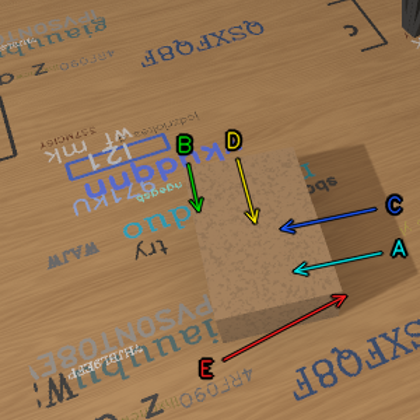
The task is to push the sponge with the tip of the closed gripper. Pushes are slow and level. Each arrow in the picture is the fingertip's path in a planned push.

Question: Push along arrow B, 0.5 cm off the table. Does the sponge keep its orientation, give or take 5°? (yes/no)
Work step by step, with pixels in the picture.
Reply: The push goes from (188, 164) to (198, 210).
In the picture, it goes mostly down.
The center of mass is at (259, 241). Projected to the push's height, it's at (260, 250).
The push's line passes left of the center of mass.
Pushing down, left of the center of mass, turns it counterclockwise.
Answer: no
